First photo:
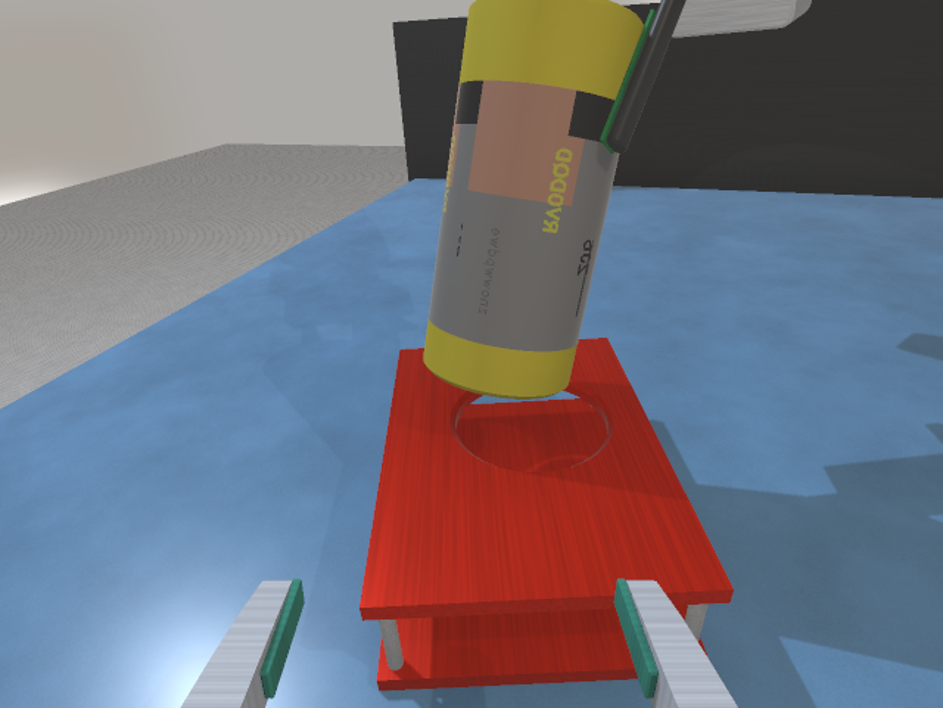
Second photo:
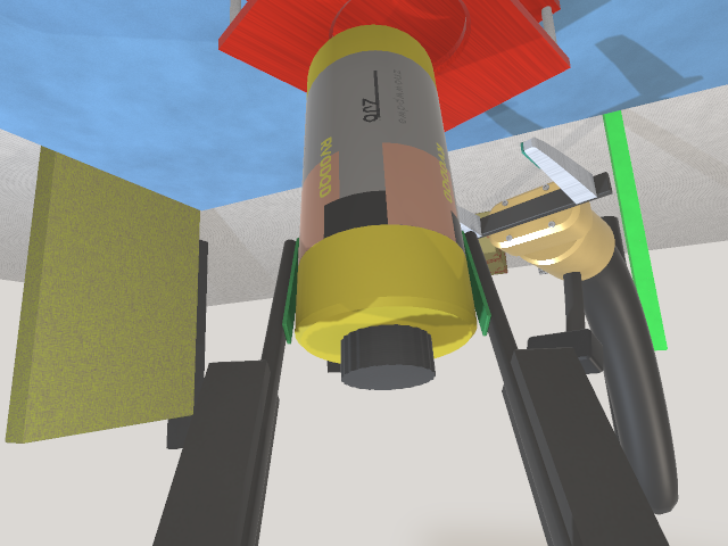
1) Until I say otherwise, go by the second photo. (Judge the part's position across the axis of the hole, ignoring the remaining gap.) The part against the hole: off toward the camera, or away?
away
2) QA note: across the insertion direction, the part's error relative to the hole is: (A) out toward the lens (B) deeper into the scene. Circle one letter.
B
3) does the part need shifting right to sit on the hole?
yes
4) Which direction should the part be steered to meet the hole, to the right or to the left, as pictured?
It should be steered to the right.
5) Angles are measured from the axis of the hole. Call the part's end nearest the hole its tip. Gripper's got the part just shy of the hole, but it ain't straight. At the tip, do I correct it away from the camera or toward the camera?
Toward
